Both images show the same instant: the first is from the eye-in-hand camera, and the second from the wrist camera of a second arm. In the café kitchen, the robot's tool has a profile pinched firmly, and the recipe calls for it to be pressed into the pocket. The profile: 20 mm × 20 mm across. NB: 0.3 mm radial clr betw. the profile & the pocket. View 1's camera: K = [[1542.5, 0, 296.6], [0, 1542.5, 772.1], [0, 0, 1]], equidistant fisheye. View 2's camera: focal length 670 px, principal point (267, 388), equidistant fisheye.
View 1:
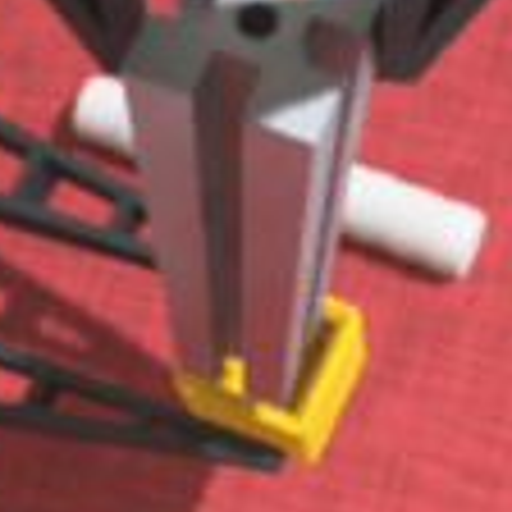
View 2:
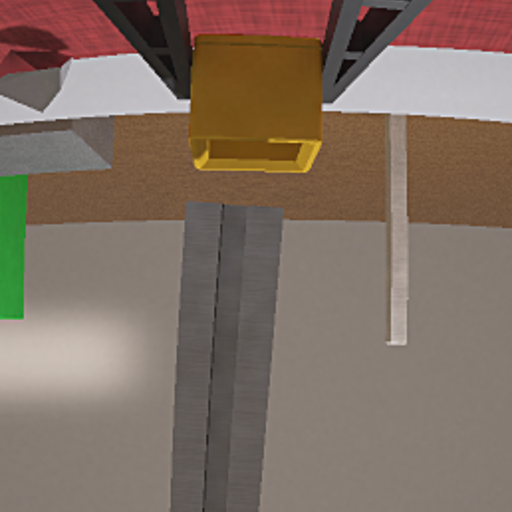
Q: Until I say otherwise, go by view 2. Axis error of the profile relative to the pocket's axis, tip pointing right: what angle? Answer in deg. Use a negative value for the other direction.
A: 3
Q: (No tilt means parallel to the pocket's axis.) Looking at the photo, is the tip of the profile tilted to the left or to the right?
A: To the right.
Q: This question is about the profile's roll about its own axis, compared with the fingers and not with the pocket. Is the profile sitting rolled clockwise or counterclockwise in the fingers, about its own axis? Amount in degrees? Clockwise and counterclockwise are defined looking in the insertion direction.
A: clockwise, 21 degrees
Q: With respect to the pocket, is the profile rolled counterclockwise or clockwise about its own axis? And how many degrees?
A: counterclockwise, 2 degrees
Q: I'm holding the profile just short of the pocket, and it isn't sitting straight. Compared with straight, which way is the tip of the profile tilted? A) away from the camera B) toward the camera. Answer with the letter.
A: B
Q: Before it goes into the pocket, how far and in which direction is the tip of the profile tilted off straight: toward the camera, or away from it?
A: 9° toward the camera
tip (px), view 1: (250, 340)
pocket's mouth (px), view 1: (266, 345)
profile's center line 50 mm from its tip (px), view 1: (252, 264)
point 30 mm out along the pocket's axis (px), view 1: (247, 288)
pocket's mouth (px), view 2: (253, 156)
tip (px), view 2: (237, 206)
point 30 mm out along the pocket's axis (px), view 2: (249, 290)
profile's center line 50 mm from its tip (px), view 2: (221, 426)
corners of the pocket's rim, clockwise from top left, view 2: (205, 142), (304, 145), (295, 169), (208, 166)
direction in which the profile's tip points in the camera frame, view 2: [0.08, -0.97, -0.23]
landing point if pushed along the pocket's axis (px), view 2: (238, 155)
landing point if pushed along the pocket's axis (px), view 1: (258, 360)
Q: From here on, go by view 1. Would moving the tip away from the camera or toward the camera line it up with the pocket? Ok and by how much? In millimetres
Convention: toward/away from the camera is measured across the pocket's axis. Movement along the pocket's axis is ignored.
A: away, 2.3 mm
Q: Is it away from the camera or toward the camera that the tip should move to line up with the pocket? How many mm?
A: away, 2.3 mm
